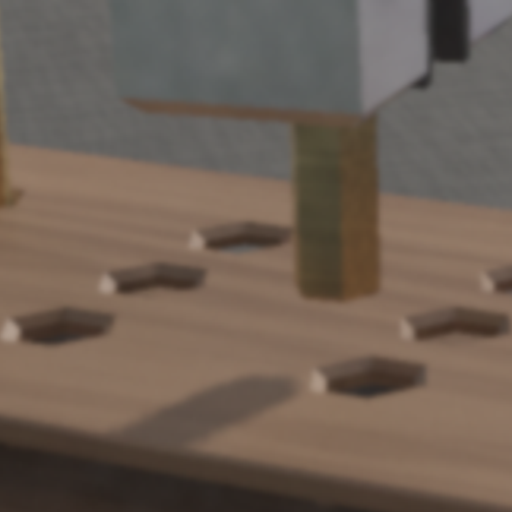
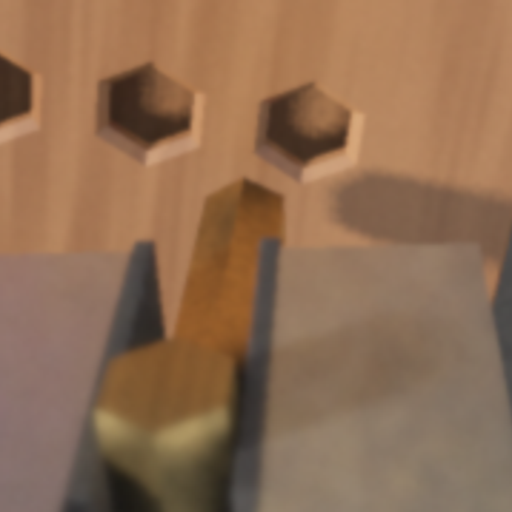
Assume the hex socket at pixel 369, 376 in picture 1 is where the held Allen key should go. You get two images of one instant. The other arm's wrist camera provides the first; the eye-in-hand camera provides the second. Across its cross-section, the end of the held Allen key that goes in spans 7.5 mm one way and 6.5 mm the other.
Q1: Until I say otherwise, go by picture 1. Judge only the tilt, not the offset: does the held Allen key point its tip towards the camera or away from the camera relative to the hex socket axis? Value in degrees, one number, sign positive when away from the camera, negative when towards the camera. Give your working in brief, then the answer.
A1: If it were straight, the held Allen key would be seen about 72° from end-on
It's seen about 73° from end-on
Its back end leans 73 - 72 = 1° away from the camera, so its tip points towards the camera
So: -1

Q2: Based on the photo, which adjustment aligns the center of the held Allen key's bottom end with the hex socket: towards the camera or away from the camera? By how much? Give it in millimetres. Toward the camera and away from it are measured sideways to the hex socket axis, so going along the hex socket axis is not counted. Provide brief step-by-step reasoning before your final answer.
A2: Picture 1: tip at (337, 291), hex socket at (369, 376)
Picture 2: tip at (246, 212), hex socket at (308, 133)
Let g be the gap along the axis, d the offset away from picture 1's camera, and s the offset to the right in picture 1
s ≈ -2.2 mm
In picture 1 it looks 6.9 mm out along the axis: 0.94 g + 0.34 d = 6.9
In picture 2 it looks -4.8 mm across the axis (right is positive): -0.89 d - 0.47 s = -4.8
Solving: g = 5.0 mm, d = 6.6 mm
So: 6.6 mm towards

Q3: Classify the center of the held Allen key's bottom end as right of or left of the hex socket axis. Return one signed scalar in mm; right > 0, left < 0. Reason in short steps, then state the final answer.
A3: Tip at (337, 291), hex socket at (369, 376)
Gap along the axis ≈ 5.0 mm
Pushed straight in, it lands at (340, 350)
Its miss has a component of 27.9 px left
Scale that way ≈ 12.67 px/mm
Offset = 27.9 / 12.67 = 2.2 mm
So: -2.2

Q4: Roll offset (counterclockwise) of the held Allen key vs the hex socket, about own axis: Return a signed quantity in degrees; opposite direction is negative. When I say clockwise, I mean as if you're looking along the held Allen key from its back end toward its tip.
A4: 9
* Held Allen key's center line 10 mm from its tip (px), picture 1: (334, 170)
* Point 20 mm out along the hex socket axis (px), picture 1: (359, 130)
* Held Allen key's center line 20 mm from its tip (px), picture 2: (219, 370)
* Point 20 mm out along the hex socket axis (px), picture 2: (301, 271)
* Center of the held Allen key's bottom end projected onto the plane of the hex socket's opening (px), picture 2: (250, 181)
